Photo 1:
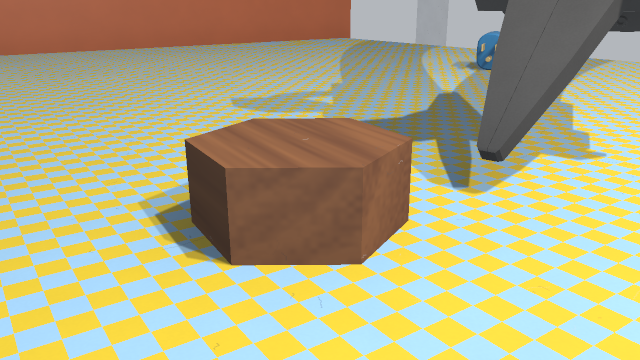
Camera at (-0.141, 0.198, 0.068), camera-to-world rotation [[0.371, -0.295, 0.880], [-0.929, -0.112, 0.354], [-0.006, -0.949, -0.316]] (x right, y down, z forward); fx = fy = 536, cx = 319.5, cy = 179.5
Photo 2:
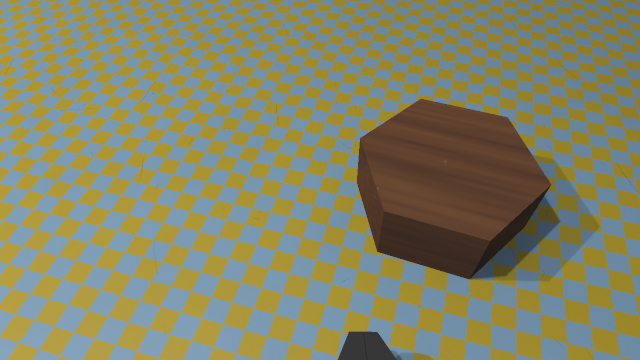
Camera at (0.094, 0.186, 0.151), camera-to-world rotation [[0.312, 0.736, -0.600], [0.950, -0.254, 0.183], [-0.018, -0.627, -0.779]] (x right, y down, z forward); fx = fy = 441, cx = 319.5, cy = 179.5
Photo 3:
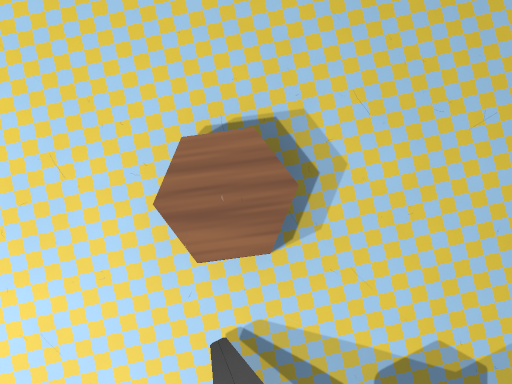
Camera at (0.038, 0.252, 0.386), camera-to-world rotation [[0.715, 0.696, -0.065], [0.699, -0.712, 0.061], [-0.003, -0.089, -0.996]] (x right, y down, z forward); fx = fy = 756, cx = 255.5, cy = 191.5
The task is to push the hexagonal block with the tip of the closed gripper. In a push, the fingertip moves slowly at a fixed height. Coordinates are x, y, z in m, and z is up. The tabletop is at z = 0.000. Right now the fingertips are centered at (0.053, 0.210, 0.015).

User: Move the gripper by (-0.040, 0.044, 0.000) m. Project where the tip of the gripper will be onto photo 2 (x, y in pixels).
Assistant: (432, 202)

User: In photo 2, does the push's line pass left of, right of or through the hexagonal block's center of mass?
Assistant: Through it

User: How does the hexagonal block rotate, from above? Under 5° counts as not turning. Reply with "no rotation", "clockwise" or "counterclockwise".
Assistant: no rotation

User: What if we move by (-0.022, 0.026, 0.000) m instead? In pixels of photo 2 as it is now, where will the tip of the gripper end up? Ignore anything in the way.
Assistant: (408, 256)

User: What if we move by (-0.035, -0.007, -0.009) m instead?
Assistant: (308, 264)
